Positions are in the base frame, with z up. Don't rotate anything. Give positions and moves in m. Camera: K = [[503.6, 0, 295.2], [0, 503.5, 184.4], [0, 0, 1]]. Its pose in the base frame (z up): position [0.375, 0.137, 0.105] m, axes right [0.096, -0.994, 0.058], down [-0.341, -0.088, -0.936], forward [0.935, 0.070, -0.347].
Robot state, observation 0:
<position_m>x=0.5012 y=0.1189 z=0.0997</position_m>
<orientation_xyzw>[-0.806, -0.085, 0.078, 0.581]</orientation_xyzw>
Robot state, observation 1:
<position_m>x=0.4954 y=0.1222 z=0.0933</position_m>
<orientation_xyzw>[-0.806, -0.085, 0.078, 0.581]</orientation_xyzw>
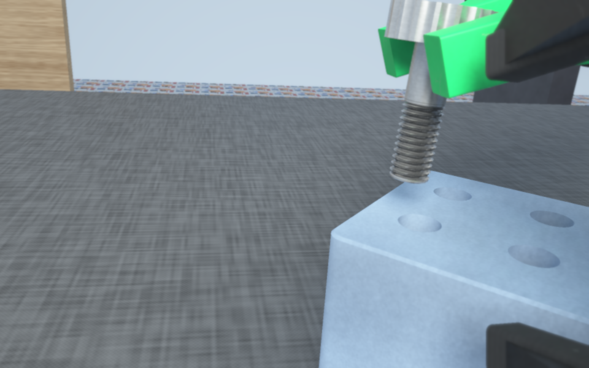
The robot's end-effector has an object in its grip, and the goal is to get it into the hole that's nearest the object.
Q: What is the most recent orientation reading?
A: [-0.806, -0.085, 0.078, 0.581]
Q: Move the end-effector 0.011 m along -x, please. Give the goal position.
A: x=0.4844 y=0.1222 z=0.0933
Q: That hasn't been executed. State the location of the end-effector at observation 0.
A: x=0.5012 y=0.1189 z=0.0997
